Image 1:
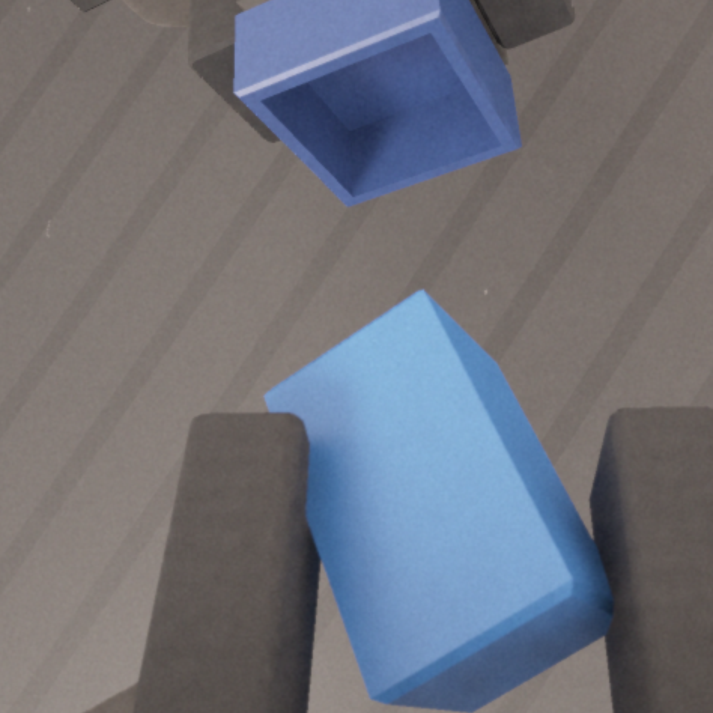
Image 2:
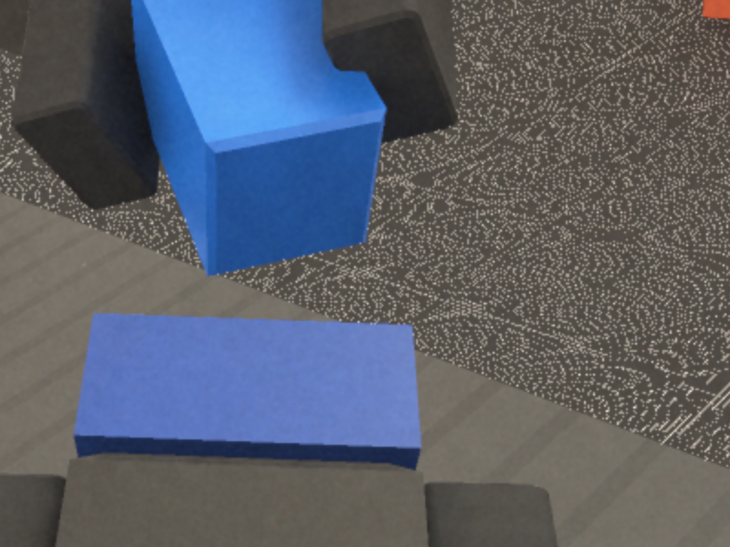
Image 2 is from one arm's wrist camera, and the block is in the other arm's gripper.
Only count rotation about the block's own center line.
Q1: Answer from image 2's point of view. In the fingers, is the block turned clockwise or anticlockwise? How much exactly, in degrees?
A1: Clockwise, 25.6°
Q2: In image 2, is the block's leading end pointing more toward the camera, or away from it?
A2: Toward
